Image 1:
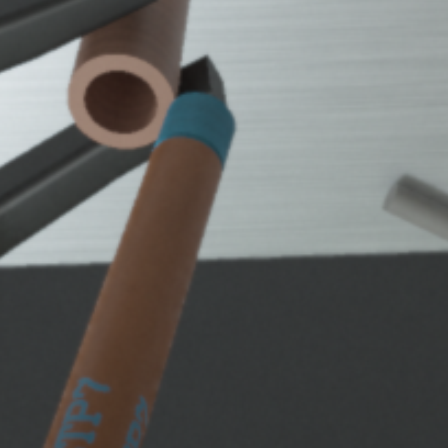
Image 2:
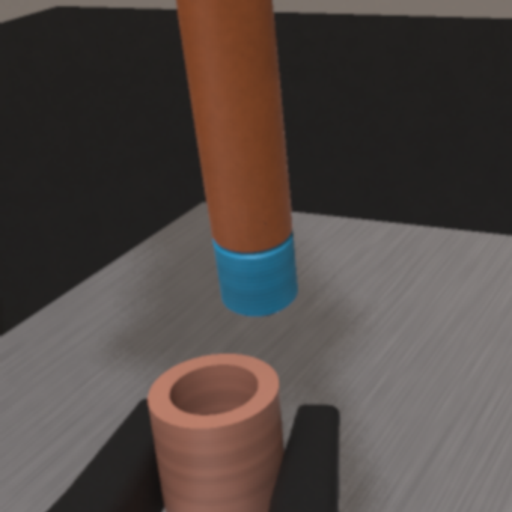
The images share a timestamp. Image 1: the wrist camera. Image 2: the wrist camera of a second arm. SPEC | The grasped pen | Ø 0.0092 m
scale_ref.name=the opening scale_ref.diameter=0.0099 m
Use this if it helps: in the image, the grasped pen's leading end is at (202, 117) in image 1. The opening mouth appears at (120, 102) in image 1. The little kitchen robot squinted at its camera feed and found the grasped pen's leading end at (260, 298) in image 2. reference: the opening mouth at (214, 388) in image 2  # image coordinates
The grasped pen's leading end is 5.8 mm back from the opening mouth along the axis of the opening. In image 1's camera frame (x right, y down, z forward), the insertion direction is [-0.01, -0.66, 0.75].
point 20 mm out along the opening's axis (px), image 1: (103, 188)
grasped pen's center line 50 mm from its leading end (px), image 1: (108, 401)
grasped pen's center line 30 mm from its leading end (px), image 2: (233, 73)
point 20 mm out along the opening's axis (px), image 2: (195, 232)
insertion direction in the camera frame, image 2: [-0.03, 0.90, 0.44]
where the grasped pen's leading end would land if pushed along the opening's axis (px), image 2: (264, 338)
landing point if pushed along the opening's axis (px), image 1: (205, 94)

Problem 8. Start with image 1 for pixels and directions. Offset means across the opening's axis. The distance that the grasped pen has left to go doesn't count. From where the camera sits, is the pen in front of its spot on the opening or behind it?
in front

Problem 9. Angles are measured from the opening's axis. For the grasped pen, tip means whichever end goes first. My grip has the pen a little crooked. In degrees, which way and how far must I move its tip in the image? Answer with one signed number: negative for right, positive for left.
7°

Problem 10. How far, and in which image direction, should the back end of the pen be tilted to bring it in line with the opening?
7° to the right

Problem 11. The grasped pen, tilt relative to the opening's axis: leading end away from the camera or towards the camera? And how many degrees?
towards, 6°

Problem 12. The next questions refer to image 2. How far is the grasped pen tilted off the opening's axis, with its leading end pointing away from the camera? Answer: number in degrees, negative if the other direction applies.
9

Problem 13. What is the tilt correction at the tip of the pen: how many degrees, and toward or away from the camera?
9° toward the camera

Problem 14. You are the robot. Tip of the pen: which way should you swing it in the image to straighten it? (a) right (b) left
b

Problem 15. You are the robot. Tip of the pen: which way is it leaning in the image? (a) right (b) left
a
